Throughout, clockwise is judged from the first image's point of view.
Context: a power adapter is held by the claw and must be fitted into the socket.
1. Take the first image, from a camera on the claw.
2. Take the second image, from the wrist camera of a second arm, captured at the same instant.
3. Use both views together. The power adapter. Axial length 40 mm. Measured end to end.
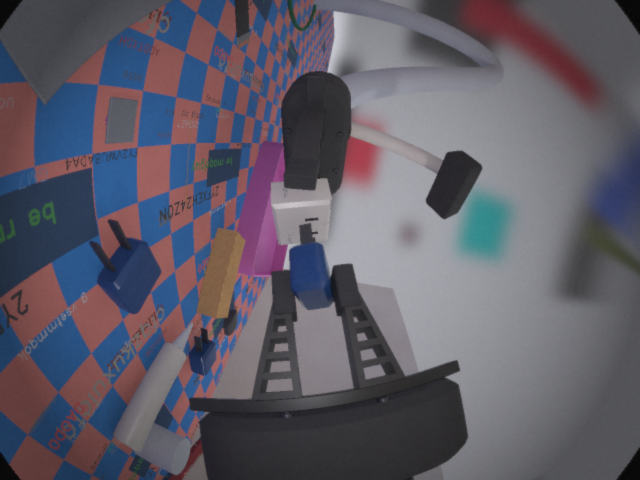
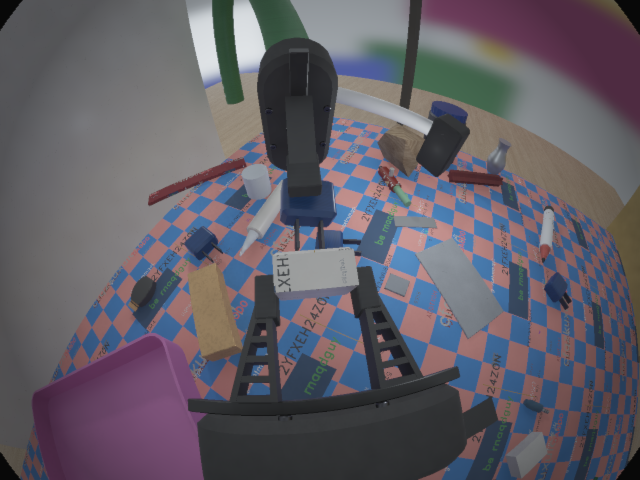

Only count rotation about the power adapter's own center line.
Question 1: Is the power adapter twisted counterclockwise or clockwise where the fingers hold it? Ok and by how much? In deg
11° counterclockwise
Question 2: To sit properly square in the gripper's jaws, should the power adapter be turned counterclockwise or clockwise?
Clockwise
